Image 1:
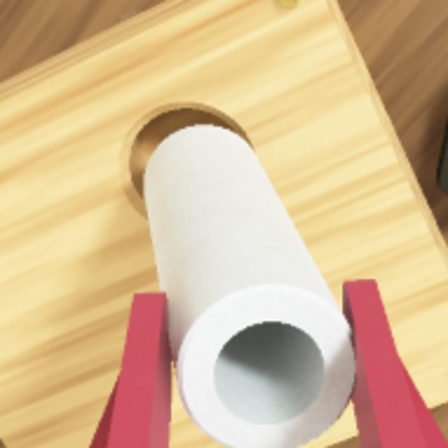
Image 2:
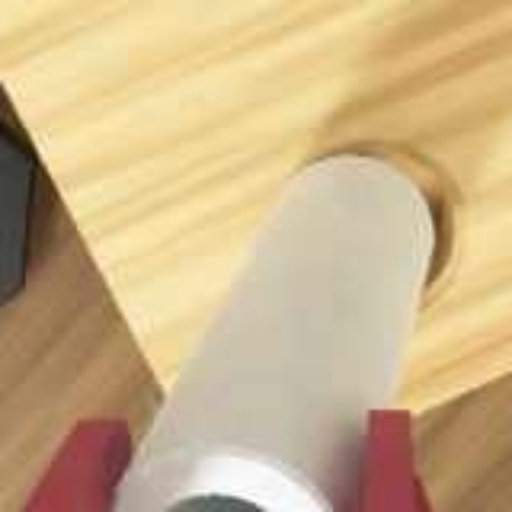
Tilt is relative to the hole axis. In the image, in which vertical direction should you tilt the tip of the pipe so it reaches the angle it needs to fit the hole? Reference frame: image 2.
Down
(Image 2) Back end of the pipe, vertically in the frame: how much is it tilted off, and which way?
6°, down
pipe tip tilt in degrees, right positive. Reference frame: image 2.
10
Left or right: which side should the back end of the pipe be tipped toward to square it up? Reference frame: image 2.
Right
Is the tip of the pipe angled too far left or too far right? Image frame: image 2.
Too far right
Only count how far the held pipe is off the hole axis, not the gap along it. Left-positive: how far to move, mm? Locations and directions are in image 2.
-3.3 mm
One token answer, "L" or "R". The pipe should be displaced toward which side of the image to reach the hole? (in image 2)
R
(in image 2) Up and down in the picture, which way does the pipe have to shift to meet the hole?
Down
